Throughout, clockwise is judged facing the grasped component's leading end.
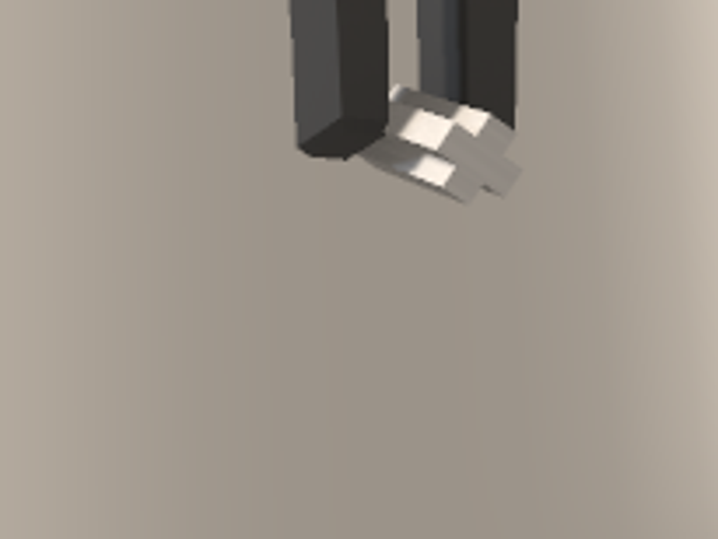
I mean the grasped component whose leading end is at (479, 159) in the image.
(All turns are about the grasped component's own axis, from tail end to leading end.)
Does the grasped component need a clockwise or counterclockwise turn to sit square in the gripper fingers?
Counterclockwise

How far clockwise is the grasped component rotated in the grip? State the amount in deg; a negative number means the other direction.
+28.1
